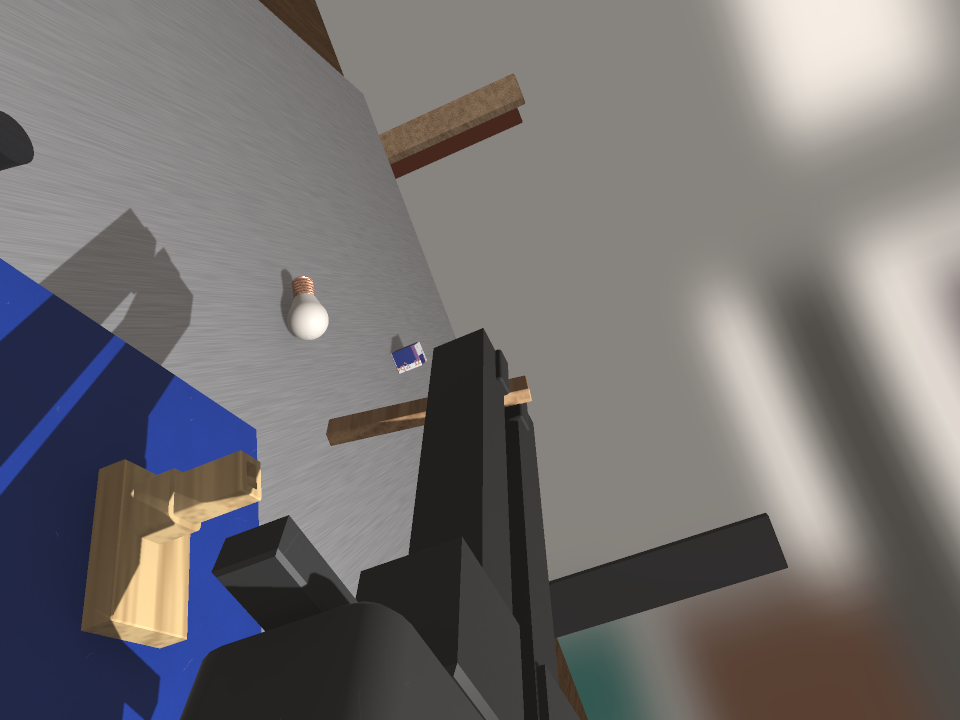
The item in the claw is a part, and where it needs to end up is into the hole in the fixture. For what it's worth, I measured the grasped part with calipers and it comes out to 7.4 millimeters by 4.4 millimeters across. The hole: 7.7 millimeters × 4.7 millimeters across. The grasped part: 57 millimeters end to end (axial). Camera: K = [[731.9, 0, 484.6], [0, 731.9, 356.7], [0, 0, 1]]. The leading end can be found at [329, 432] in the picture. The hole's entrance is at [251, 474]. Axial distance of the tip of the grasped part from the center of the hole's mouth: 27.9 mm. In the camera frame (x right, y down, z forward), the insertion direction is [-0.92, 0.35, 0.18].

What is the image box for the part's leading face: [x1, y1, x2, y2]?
[325, 419, 333, 446]

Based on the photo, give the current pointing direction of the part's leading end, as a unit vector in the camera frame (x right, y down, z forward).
[-0.97, 0.22, 0.04]

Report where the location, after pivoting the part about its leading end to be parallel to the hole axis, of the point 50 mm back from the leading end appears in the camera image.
[494, 369]

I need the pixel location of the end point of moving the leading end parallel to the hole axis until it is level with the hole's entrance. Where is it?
[243, 465]

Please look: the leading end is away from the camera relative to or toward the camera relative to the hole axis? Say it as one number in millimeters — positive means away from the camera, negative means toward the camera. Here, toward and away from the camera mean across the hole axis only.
-2.3

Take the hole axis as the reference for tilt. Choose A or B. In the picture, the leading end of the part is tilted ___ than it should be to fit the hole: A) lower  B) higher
B

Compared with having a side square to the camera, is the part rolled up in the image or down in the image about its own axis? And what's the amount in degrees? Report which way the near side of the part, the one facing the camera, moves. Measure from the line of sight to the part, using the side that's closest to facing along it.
down, 32.2 degrees

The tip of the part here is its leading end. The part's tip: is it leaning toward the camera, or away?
toward

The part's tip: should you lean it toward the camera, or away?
away

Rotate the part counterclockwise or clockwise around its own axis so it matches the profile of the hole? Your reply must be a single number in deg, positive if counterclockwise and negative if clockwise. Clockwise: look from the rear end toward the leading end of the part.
27.0
